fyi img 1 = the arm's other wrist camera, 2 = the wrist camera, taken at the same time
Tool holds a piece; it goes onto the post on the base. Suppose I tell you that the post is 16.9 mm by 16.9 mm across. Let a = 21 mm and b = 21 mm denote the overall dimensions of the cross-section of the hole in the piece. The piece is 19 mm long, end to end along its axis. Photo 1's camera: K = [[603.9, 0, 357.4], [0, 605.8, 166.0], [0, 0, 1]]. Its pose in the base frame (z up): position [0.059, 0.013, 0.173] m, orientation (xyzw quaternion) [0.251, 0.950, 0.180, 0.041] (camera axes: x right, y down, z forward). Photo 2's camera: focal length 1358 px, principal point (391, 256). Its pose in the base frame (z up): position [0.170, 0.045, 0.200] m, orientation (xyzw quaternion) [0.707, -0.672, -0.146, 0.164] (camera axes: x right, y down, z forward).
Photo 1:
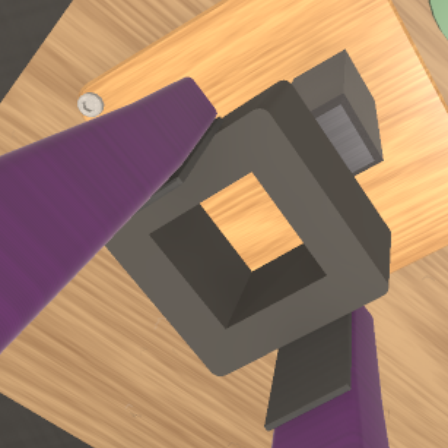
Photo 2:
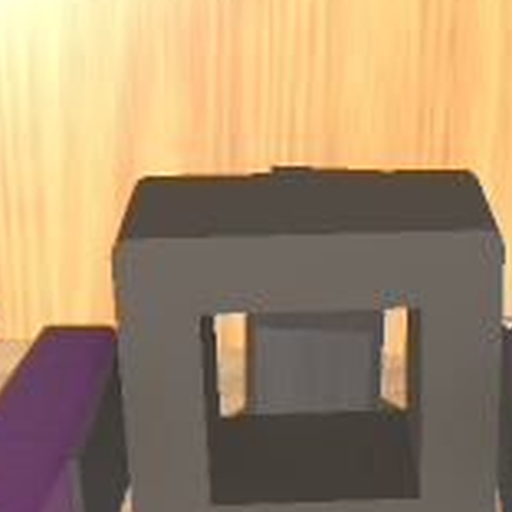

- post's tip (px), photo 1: (328, 149)
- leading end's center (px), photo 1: (263, 205)
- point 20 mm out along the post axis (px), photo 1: (324, 187)
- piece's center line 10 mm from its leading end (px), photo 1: (251, 229)
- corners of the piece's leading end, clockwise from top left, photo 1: (131, 175), (286, 75), (394, 236), (243, 316)
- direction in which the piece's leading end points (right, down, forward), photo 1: [0.07, -0.35, 0.93]
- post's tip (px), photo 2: (312, 379)
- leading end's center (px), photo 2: (311, 328)
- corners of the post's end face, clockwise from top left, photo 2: (256, 327), (372, 332), (366, 429), (255, 425)
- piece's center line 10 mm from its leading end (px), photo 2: (312, 368)
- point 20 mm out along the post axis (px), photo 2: (305, 472)
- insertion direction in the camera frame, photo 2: [-0.01, -0.43, 0.90]
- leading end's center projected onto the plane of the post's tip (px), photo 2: (315, 278)
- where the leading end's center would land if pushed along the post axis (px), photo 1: (271, 180)
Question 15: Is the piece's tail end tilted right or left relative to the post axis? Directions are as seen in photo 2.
right
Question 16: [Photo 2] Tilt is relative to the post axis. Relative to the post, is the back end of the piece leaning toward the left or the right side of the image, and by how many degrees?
Toward the right side, 3 degrees
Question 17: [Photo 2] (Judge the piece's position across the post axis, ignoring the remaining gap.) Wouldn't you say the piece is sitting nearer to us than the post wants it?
Yes
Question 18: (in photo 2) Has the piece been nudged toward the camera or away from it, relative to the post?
Toward it
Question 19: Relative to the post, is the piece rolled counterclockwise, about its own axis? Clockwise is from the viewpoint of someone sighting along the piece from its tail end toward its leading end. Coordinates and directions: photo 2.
yes
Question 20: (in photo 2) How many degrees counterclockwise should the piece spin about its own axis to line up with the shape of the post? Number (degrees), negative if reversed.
-3
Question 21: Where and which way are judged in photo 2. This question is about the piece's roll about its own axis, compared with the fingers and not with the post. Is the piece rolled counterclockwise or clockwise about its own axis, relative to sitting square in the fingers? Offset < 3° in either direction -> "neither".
neither
